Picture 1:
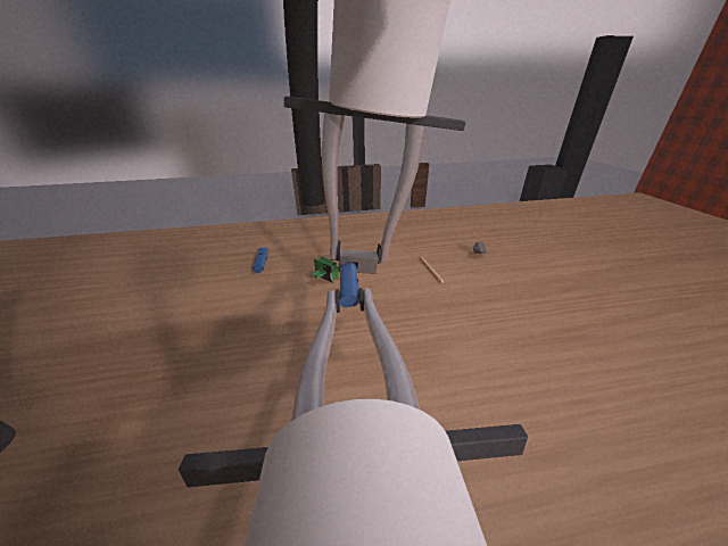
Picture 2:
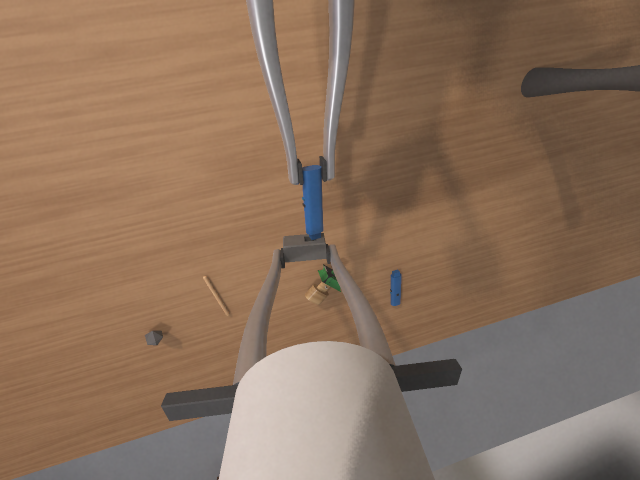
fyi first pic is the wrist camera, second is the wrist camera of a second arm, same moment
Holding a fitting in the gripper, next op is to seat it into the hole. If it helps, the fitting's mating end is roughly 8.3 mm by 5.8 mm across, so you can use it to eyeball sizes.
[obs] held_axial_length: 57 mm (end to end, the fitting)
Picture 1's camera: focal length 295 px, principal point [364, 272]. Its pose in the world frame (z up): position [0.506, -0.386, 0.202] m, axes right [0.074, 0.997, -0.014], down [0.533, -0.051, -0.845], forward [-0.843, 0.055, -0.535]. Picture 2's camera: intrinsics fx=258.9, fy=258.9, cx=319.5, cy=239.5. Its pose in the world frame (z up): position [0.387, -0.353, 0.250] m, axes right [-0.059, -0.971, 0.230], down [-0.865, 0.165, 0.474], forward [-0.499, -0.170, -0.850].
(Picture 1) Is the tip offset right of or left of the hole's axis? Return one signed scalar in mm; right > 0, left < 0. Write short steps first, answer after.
Tip at [348, 265], hole at [352, 265]
Gap along the axis ≈ 0.2 mm
Pushed straight in, it lands at [348, 265]
Its miss has a component of 4.5 px left
Scale that way ≈ 1.15 px/mm
Offset = 4.5 / 1.15 = 3.9 mm
So: -3.9
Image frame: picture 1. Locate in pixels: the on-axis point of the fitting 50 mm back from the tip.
[349, 295]
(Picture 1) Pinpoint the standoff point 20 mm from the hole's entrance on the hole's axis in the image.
[353, 275]
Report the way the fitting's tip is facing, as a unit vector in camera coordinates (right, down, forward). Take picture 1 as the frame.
[-0.07, -0.46, 0.89]
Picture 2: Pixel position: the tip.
[315, 237]
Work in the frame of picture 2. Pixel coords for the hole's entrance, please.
[310, 238]
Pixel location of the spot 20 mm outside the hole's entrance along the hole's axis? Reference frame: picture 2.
[308, 217]
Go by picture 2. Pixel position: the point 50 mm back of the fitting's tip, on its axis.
[311, 178]
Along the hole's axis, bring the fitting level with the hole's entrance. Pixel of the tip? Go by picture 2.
[315, 237]
